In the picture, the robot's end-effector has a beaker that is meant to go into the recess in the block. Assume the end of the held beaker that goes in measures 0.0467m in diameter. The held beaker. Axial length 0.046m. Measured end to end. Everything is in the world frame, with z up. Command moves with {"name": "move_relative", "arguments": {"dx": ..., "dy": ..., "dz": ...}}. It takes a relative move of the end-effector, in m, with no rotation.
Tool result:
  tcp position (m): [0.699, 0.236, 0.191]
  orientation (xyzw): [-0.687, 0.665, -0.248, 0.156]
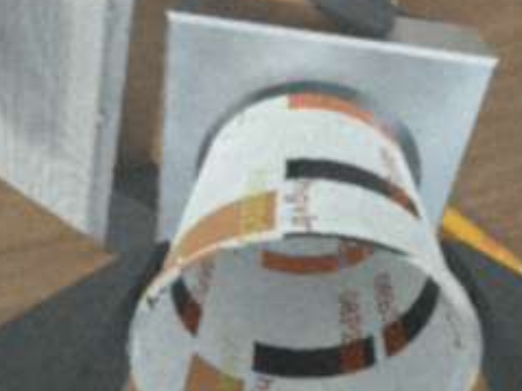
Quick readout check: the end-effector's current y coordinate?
0.236
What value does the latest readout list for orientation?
[-0.687, 0.665, -0.248, 0.156]
